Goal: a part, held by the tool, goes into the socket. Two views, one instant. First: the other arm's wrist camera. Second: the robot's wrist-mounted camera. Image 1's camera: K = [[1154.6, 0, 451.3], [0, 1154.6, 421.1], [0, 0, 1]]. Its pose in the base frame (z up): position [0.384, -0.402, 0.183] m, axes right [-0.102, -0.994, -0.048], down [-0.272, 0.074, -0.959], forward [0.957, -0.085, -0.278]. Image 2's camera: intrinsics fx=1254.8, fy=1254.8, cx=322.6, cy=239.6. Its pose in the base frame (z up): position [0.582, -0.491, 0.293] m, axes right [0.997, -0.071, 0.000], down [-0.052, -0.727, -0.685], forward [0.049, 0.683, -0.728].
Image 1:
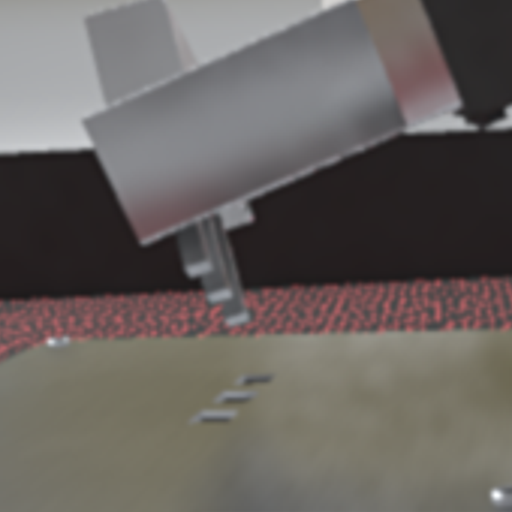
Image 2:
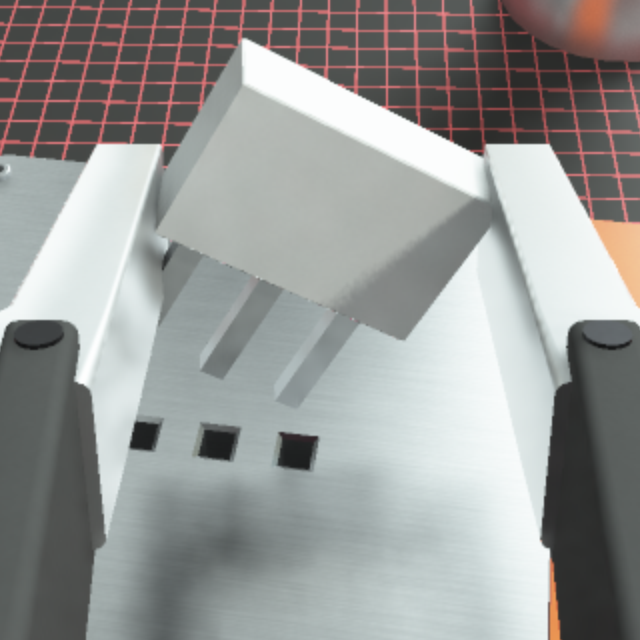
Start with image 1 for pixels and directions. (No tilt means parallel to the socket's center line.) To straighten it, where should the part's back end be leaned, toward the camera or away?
It should be leaned toward the camera.

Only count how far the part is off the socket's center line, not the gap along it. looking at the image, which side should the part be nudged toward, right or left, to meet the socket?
right

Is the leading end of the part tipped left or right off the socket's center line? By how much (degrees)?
Right, 8°

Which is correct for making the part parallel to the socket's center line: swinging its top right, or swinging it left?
Right

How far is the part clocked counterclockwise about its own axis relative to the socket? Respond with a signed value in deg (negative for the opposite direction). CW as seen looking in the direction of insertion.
8

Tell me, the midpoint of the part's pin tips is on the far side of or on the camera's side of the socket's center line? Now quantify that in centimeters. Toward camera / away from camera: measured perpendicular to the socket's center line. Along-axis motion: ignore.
Far side, 0.04 cm

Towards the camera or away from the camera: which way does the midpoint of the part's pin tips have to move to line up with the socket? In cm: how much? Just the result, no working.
Towards, 0.04 cm
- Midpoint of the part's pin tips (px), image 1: (219, 295)
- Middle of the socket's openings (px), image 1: (236, 396)
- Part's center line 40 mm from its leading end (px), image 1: (163, 86)
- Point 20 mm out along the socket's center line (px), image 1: (223, 277)
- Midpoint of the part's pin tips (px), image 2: (211, 367)
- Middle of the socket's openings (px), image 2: (216, 442)
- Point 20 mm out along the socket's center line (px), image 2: (207, 360)
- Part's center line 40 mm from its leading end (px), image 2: (357, 148)
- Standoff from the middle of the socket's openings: 1.70 cm
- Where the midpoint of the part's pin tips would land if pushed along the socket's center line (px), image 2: (218, 436)
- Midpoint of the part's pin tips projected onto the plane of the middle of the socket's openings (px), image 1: (229, 396)
